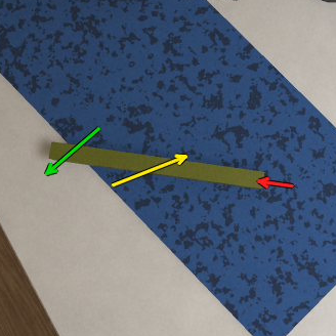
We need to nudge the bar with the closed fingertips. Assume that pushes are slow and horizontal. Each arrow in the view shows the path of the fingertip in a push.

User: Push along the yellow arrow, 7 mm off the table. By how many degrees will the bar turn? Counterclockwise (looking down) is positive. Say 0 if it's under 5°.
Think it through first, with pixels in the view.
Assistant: The push goes from (113, 185) to (185, 156).
In the view, it goes mostly right.
The center of mass is at (157, 165).
The push's line passes through the center of mass.
Pushing right, through the center of mass, slides it with almost no turn.
Answer: 0
